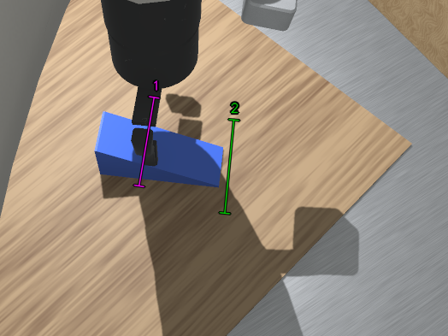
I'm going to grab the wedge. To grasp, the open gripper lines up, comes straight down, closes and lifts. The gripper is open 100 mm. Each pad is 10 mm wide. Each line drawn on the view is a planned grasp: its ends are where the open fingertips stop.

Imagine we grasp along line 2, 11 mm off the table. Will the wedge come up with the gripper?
No
